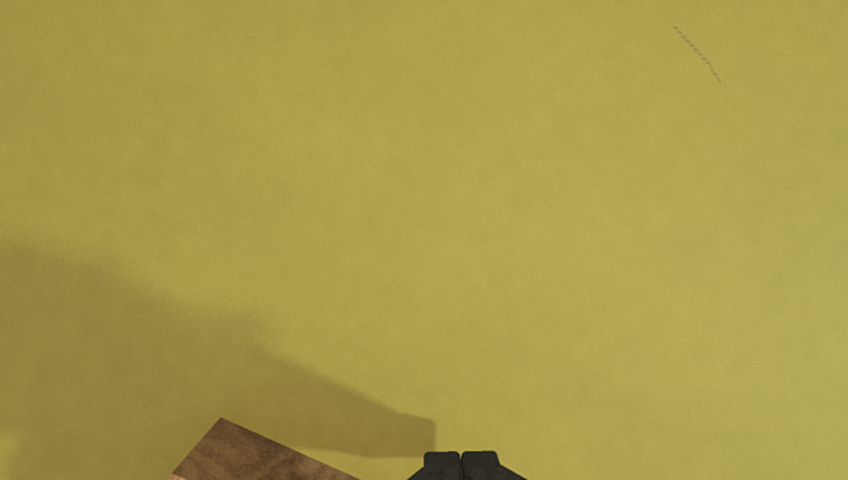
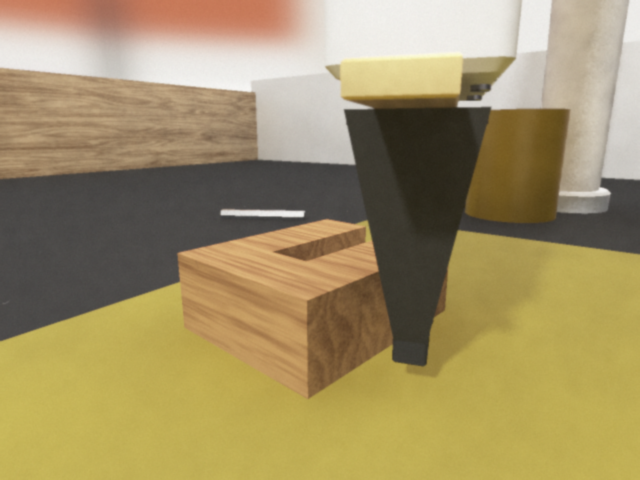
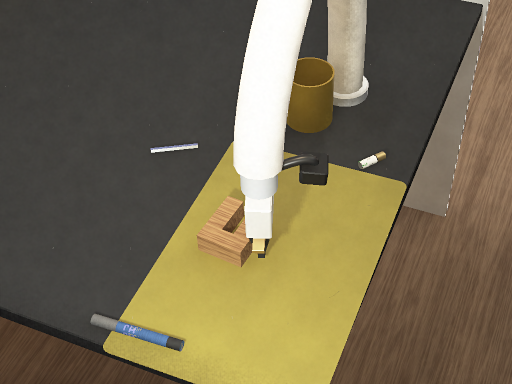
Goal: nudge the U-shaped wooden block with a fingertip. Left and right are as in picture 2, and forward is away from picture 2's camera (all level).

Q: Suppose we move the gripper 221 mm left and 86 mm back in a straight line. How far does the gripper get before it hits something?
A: About 16 mm
